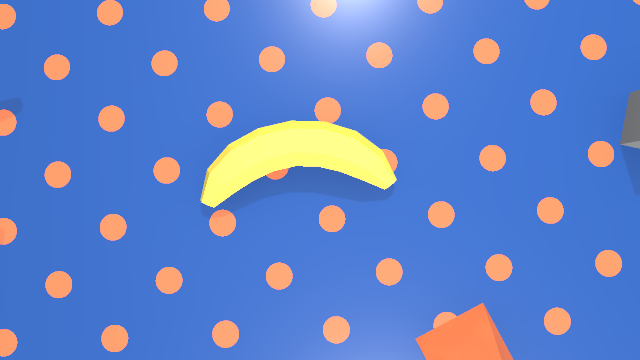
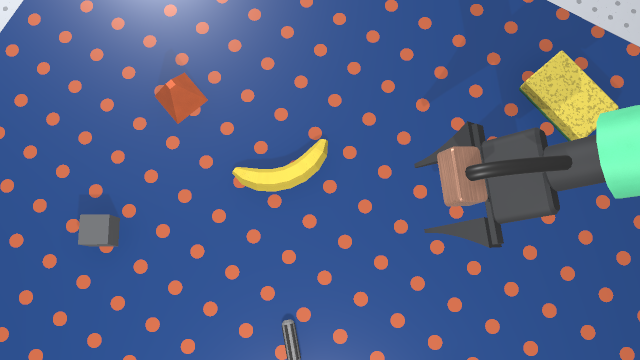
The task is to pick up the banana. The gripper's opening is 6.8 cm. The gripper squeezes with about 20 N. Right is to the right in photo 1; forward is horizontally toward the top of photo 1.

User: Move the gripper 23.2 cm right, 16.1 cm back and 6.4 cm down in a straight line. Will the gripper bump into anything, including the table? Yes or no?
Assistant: No
